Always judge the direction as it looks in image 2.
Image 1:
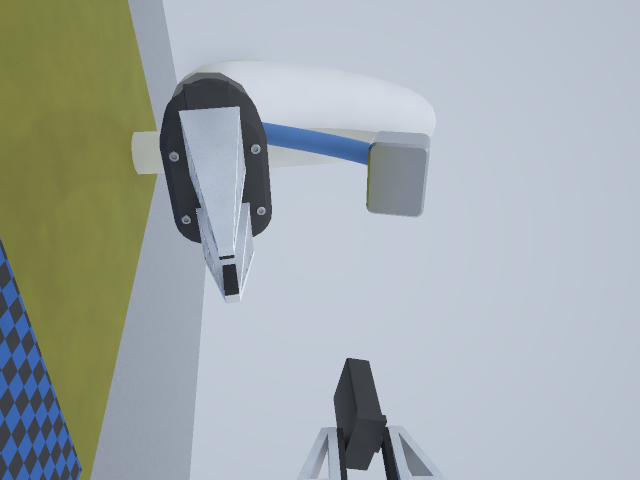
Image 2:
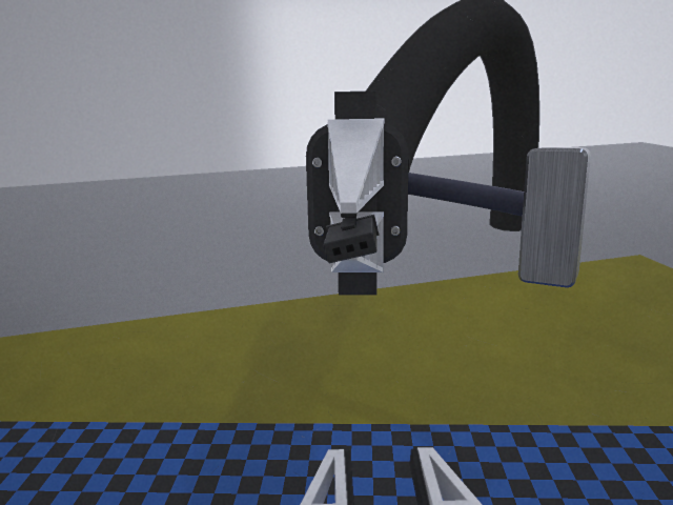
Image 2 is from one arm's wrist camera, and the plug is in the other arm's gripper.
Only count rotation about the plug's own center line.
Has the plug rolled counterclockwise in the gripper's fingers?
yes

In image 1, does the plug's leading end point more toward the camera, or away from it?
away

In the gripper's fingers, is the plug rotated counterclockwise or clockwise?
counterclockwise

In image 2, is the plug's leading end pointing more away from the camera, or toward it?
toward
